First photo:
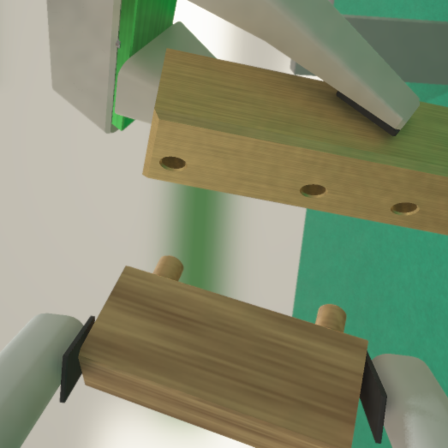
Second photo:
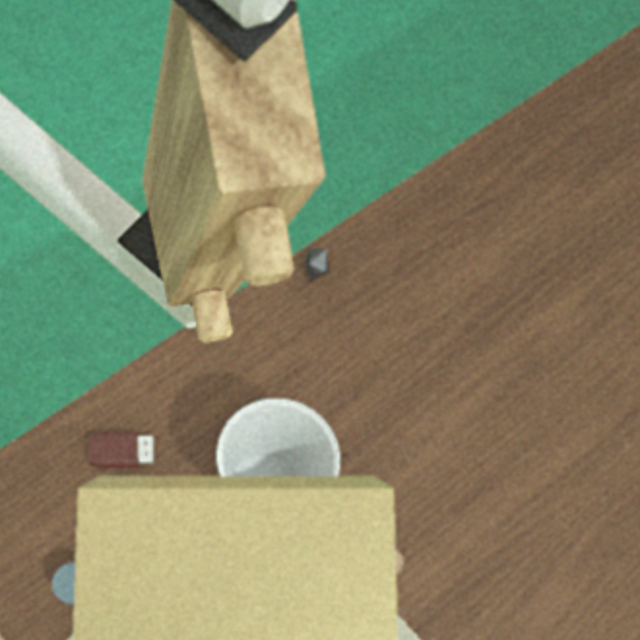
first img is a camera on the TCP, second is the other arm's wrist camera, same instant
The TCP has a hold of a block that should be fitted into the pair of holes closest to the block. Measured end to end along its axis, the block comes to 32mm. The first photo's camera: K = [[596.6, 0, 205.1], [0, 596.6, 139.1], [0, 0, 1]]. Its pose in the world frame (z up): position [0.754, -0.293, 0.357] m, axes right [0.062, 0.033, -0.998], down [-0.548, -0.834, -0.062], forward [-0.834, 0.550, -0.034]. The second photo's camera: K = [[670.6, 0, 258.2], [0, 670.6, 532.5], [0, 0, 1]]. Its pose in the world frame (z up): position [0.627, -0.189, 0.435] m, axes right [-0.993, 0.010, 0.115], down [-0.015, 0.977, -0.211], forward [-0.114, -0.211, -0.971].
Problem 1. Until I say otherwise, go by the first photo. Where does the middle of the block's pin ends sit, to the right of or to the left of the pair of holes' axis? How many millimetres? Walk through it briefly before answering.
Leading end at (250, 286), pair of holes at (244, 177)
Gap along the axis ≈ 31.9 mm
Pushed straight in, it lands at (259, 170)
Its miss has a component of 14.4 px to the right
Scale that way ≈ 3.74 px/mm
Offset = 14.4 / 3.74 = 3.9 mm
Answer: right, 3.9 mm
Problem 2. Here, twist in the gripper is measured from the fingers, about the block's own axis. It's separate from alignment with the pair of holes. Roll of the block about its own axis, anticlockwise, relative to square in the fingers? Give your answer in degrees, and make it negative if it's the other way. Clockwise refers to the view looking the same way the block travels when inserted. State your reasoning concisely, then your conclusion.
Across its leading end, its midline runs from (161, 258) to (346, 315)
Square in the fingers, that would run from (160, 258) to (346, 315)
So it's rolled about 1° anticlockwise
Answer: 1
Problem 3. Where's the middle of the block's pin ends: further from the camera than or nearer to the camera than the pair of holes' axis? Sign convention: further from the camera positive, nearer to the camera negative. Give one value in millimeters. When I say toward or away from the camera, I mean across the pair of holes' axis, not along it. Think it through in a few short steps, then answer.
The first photo: leading end at (250, 286), pair of holes at (244, 177)
The second photo: leading end at (238, 314), pair of holes at (274, 513)
Let g be the gap along the axis, d the offset away from the first photo's camera, and s the offset to the right in the first photo
s ≈ 3.9 mm
In the first photo it looks 25.2 mm out along the axis: 0.86 g + 0.5 d - 0.01 s = 25.2
In the second photo it looks -5.5 mm across the axis (right is positive): 0.98 d - 0.22 s = -5.5
Solving: g = 32.1 mm, d = -4.7 mm
Answer: -4.7
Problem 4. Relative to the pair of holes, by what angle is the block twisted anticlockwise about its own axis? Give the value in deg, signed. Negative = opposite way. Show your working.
Across its leading end, its midline runs from (161, 258) to (346, 315)
Matched to the pair of holes, that would run from (162, 247) to (340, 325)
So it's rolled about 12° anticlockwise
Answer: 12
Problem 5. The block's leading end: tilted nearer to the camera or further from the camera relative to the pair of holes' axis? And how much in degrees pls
further, 14 degrees
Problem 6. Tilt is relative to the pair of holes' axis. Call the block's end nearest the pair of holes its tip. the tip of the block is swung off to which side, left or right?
right
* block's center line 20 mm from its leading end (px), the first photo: (223, 361)
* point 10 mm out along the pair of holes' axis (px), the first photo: (241, 210)
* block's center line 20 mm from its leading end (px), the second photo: (212, 180)
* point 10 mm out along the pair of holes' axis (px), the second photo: (274, 446)
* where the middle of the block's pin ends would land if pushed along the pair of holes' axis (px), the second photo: (237, 516)
